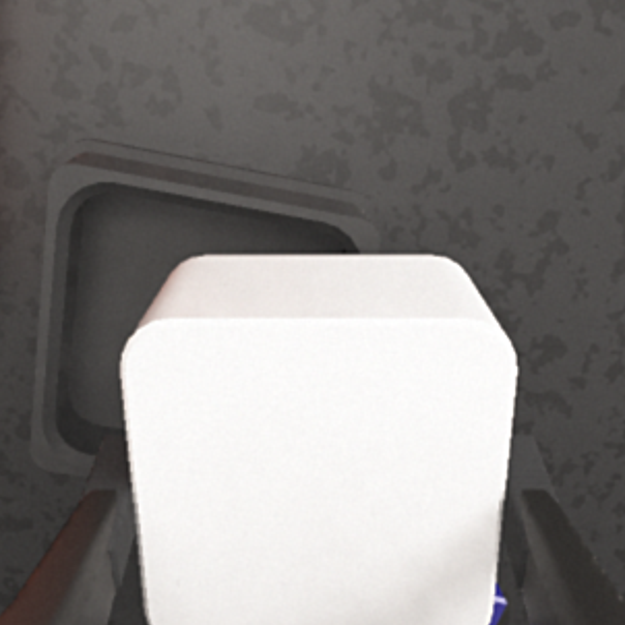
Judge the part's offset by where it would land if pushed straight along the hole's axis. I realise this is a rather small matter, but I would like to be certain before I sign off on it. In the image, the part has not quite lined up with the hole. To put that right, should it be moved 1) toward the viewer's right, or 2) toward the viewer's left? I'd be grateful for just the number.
2
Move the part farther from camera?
No
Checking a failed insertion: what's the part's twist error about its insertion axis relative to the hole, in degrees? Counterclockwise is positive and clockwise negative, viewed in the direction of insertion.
11°
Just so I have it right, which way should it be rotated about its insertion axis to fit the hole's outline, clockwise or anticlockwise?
Clockwise
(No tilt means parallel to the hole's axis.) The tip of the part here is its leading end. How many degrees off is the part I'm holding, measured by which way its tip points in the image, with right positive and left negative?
5°
